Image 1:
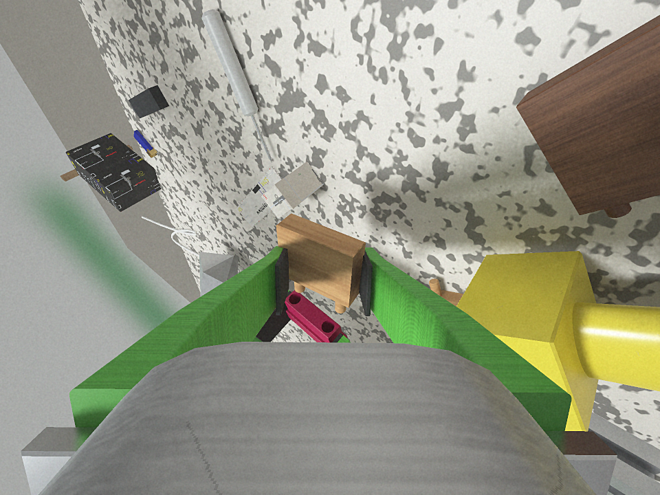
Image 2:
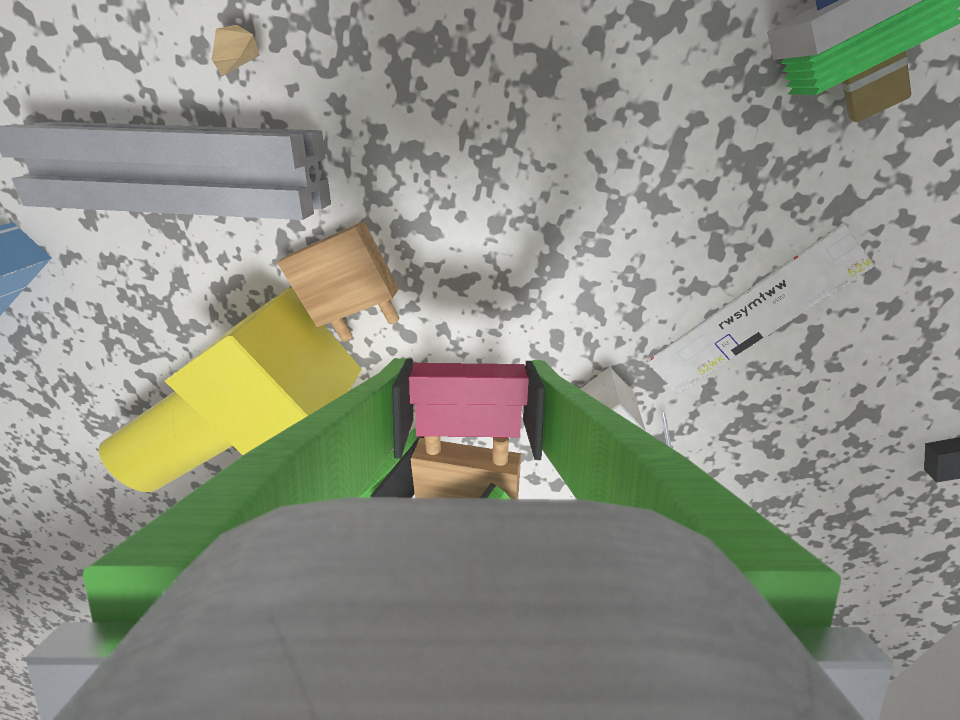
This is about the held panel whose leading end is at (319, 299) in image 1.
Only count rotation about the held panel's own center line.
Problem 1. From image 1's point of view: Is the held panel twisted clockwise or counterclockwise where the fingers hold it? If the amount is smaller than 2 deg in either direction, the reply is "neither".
clockwise
